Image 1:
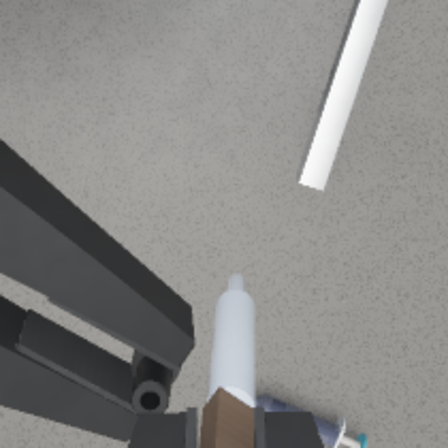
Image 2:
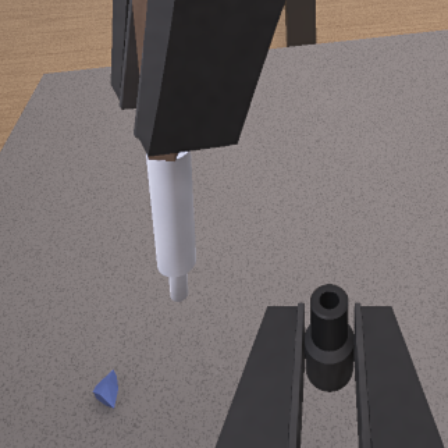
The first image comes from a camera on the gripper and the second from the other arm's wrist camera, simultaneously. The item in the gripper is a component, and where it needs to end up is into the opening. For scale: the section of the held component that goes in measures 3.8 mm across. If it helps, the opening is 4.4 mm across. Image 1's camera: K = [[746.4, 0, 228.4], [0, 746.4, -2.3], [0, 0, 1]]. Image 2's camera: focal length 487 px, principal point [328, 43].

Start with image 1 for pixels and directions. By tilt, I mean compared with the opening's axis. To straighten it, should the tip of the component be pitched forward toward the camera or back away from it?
The tip should be pitched back away from the camera.
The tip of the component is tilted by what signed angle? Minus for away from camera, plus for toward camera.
+4°
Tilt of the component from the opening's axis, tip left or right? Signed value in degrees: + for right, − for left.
2
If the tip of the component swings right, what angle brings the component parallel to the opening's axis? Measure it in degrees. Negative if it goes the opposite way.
-2
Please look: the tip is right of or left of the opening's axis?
Right
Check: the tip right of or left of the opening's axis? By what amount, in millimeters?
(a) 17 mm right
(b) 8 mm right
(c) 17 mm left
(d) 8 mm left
a
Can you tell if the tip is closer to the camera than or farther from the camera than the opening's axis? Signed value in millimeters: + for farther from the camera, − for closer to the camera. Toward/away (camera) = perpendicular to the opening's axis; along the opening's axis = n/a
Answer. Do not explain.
-28
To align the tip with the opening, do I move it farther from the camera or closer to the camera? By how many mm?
Farther, 28 mm
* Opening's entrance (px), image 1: [149, 400]
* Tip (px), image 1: [236, 281]
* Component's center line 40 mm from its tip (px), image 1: [230, 409]
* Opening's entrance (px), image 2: [329, 299]
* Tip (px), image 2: [179, 294]
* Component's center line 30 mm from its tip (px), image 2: [171, 189]
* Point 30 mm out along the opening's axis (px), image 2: [329, 195]
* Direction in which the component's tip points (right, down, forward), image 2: [-0.08, 0.90, 0.43]
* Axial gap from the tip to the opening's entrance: 1 mm
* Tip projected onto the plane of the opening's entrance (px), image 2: [180, 296]
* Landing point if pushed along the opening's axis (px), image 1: [236, 279]
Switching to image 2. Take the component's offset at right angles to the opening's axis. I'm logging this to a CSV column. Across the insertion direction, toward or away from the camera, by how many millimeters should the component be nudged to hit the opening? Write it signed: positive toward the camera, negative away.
8
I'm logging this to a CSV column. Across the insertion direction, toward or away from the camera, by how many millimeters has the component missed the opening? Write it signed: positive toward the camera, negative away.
-8
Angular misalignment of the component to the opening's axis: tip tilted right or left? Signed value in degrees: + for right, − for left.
-5
